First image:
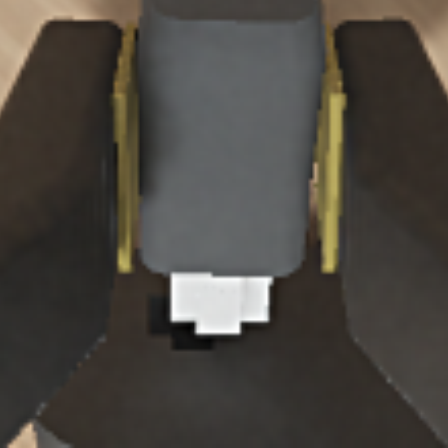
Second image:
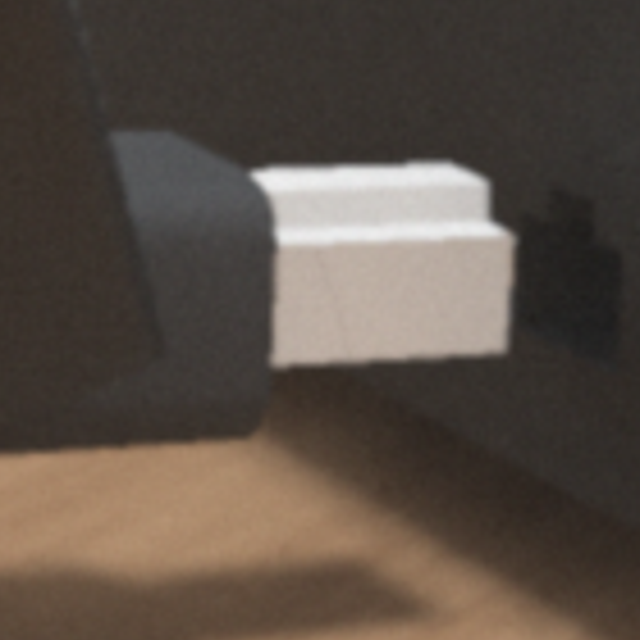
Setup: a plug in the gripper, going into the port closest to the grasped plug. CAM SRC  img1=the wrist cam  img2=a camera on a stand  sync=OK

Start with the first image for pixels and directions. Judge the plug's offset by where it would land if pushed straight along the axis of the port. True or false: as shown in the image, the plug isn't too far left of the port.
True
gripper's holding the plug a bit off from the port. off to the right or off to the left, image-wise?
to the right
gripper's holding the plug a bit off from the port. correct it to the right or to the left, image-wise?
to the left
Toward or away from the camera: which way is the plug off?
Toward the camera
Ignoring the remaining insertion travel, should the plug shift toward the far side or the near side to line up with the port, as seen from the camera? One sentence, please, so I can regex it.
It should shift toward the far side.
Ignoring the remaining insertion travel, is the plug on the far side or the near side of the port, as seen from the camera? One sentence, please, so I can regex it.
It is on the near side.
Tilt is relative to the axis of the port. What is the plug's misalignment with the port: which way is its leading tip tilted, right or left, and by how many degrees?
Left, 2 degrees
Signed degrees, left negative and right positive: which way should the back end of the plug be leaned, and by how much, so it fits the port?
-2°
